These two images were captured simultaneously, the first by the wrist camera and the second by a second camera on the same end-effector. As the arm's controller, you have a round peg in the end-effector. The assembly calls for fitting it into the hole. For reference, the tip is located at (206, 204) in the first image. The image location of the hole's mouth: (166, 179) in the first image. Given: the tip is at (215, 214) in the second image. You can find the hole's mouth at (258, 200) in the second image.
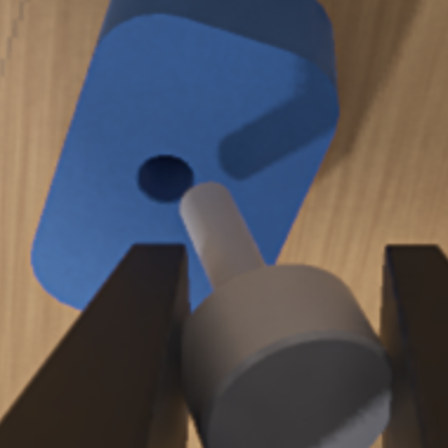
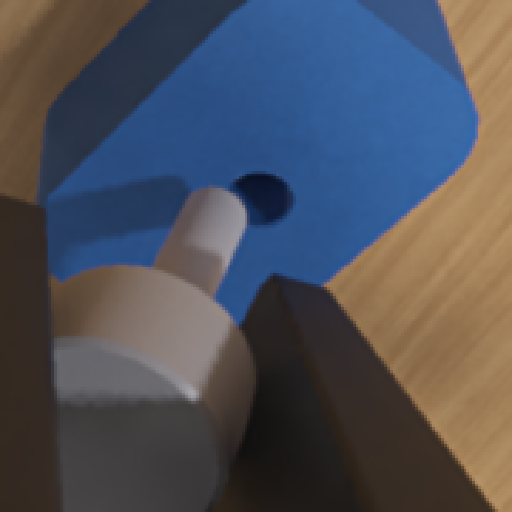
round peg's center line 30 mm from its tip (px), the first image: (294, 396)
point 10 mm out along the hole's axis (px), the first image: (158, 233)
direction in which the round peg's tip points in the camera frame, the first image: [-0.31, -0.47, 0.83]
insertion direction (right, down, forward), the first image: [0.00, -0.49, 0.87]
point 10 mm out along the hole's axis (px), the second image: (265, 271)
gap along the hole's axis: 4.4 mm
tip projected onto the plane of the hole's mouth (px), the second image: (212, 184)
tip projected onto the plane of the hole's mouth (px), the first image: (208, 181)
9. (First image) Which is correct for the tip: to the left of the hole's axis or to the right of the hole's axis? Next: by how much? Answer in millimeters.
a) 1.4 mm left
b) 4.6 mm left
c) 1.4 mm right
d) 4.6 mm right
d
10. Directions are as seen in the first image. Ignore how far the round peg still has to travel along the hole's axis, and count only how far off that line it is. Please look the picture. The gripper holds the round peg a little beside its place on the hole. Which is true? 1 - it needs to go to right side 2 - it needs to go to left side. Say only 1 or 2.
2
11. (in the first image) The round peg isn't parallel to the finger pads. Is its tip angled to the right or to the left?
left
